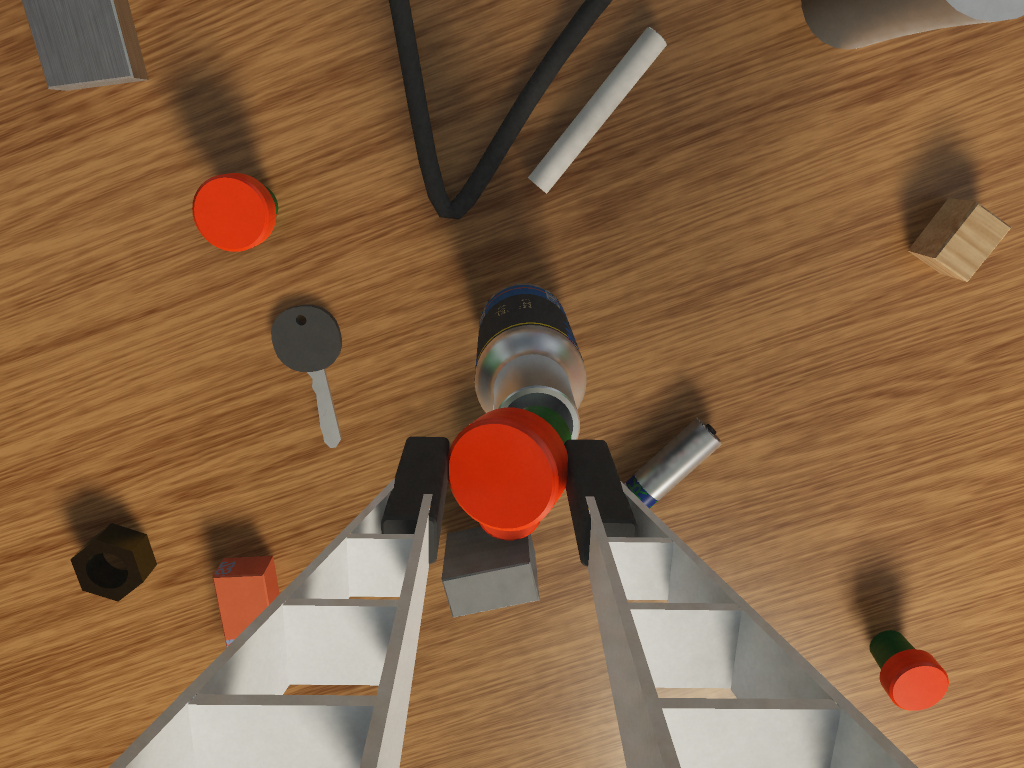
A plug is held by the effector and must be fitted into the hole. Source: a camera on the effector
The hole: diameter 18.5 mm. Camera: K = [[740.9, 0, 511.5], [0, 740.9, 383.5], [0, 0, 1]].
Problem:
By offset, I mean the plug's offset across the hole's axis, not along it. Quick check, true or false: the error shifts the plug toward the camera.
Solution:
True
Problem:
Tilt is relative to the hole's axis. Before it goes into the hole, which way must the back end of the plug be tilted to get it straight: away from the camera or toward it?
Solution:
The back end must be tilted 8° away from the camera.
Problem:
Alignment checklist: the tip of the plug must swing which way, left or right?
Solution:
left
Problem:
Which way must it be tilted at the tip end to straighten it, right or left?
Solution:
left
